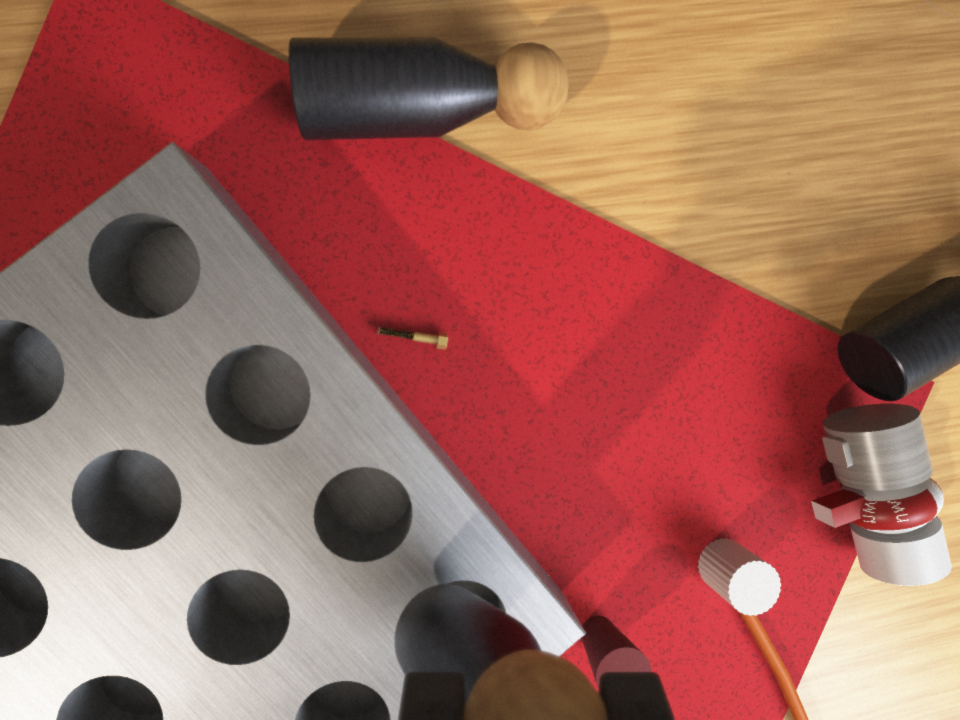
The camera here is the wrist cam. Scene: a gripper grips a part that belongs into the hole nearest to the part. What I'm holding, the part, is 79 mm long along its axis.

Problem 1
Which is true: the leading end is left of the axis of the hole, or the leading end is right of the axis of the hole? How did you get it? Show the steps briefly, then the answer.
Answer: Leading end at x=443, y=636, hole at x=461, y=625
Gap along the axis ≈ 10.5 mm
Pushed straight in, it lands at x=440, y=616
Its miss has a component of 18.7 px left
Scale that way ≈ 3.5 px/mm
Offset = 18.7 / 3.5 = 5.3 mm
=> left

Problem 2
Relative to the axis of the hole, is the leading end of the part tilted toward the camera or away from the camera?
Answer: away

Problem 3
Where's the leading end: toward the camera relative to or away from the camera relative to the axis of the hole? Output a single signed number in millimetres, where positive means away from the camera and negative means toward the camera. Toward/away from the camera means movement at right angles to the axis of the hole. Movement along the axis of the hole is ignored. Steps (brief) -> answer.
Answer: Leading end at x=443, y=636, hole at x=461, y=625
Gap along the axis ≈ 10.5 mm
Pushed straight in, it lands at x=440, y=616
Its miss has a component of 13.7 px toward the camera
Scale that way ≈ 3.32 px/mm
Offset = 13.7 / 3.32 = 4.1 mm
=> -4.1

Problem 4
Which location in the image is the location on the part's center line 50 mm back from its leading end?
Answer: x=501, y=697

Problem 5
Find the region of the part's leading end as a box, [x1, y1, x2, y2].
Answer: [396, 586, 488, 688]

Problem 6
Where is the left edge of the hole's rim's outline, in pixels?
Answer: x=414, y=635

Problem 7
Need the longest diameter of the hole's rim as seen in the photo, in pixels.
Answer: 95 px

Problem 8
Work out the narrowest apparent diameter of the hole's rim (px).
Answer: 88 px

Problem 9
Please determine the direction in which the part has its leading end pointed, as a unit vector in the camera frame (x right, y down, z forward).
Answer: [-0.28, 0.21, 0.94]

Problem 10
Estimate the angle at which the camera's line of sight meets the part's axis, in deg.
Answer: 18°

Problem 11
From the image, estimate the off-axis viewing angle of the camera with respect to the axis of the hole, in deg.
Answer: 29°

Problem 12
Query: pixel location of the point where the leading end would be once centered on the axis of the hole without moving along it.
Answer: x=465, y=646
